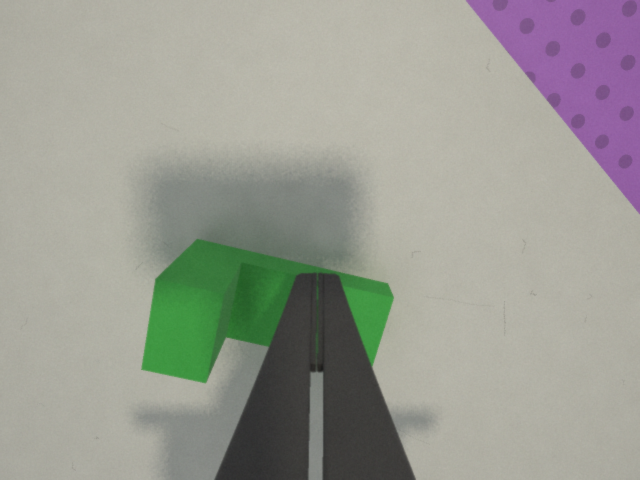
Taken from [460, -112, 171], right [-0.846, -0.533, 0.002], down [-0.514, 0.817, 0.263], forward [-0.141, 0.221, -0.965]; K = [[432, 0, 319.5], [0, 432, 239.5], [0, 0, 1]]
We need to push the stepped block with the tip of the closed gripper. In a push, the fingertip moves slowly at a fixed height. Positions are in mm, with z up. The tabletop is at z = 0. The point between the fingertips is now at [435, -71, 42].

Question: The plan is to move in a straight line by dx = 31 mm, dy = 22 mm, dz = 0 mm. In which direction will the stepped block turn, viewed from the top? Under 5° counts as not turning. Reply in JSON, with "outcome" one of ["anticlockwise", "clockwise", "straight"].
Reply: {"outcome": "anticlockwise"}

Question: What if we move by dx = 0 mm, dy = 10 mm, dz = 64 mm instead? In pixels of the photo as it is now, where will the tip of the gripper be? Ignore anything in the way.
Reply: [286, 446]

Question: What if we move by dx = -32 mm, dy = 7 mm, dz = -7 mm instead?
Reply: [385, 332]
